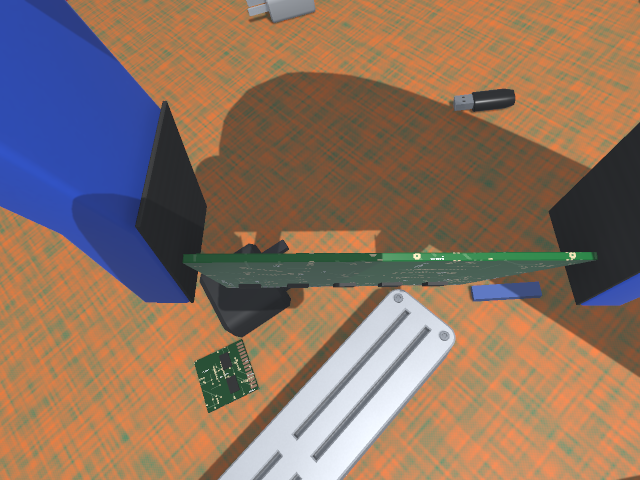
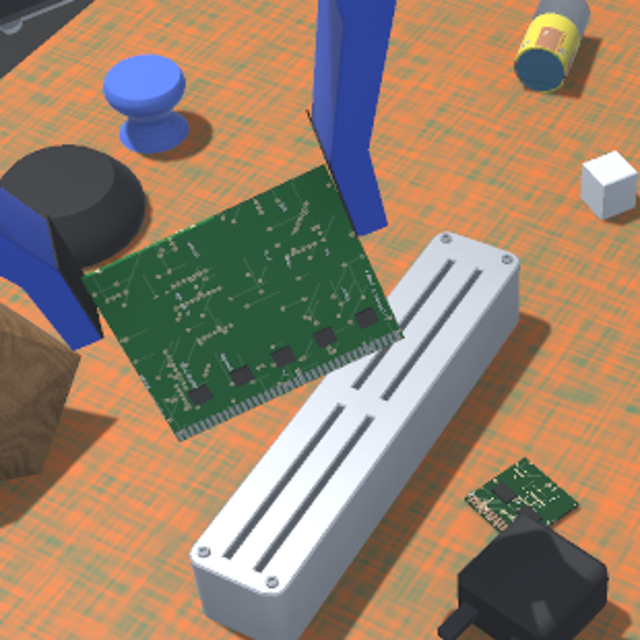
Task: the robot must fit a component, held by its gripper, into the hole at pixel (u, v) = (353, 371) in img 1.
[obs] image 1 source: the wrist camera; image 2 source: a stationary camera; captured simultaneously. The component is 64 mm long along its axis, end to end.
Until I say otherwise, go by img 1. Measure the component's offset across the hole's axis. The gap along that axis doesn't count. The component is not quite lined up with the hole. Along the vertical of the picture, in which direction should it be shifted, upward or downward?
Downward
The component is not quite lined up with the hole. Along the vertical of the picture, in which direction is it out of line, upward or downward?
Upward
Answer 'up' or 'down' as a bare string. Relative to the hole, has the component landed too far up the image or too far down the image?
up
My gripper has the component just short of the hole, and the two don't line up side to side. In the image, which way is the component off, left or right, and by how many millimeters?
Right, 5 mm
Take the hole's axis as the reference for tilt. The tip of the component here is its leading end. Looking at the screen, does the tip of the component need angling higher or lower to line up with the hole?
Lower
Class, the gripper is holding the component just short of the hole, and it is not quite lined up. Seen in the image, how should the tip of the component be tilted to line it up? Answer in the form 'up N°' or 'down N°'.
down 15°
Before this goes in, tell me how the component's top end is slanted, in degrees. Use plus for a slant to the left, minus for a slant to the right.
-15°
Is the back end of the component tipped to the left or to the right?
right
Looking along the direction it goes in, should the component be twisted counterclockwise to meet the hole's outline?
Yes.
